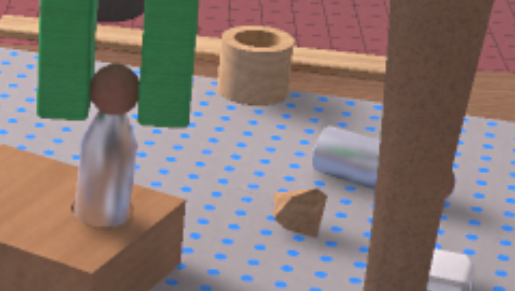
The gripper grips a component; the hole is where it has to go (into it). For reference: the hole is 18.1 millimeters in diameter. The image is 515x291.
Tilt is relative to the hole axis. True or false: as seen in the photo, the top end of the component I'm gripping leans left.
False
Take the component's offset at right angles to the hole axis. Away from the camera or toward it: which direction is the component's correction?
Away from the camera.
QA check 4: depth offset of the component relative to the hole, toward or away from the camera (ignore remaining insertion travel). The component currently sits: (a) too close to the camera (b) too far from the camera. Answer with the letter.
a
